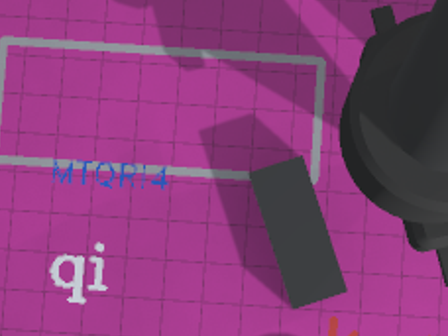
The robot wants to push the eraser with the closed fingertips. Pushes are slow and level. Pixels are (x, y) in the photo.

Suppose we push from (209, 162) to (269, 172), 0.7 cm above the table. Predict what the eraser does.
It slides, and turns clockwise by about 20° (seen from above).
